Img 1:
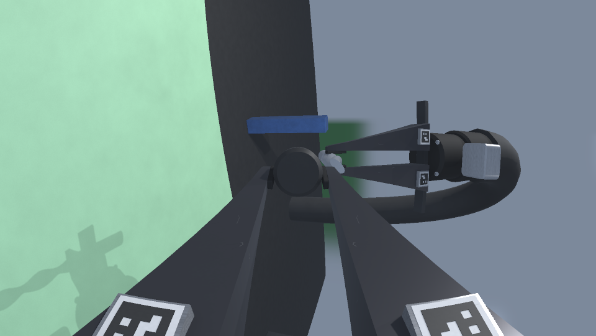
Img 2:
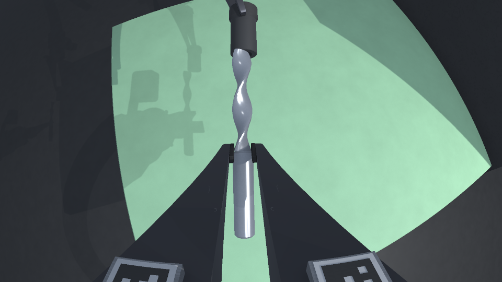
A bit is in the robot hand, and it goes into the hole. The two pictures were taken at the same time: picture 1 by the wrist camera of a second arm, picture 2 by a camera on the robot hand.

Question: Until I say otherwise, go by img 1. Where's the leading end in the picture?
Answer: (337, 165)
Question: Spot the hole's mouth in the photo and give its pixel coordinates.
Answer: (297, 164)
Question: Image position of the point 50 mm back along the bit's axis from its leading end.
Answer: (330, 160)
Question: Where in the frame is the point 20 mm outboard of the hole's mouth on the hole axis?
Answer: (297, 162)
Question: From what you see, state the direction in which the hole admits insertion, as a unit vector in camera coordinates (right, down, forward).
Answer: [0.00, 0.10, -1.00]
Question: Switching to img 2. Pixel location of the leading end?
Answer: (241, 51)
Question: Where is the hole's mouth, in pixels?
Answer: (243, 54)
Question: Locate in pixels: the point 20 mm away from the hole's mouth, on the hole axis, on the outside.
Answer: (243, 78)
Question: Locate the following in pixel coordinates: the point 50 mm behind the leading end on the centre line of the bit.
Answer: (242, 125)
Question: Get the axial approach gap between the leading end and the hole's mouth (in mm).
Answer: 9.4 mm
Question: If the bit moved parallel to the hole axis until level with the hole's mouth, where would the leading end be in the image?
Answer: (241, 39)
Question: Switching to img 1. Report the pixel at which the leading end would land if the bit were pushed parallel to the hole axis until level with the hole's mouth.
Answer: (339, 167)
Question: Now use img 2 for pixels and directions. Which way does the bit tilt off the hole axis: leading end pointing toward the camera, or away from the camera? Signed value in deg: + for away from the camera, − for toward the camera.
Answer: 1
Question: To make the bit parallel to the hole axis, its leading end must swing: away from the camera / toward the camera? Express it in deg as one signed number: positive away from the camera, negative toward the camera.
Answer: -1
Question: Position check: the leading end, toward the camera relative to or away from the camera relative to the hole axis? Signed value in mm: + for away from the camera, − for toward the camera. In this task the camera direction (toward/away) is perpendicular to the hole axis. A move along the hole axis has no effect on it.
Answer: -26.1
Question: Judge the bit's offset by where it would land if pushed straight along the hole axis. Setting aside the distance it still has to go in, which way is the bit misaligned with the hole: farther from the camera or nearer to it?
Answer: Nearer
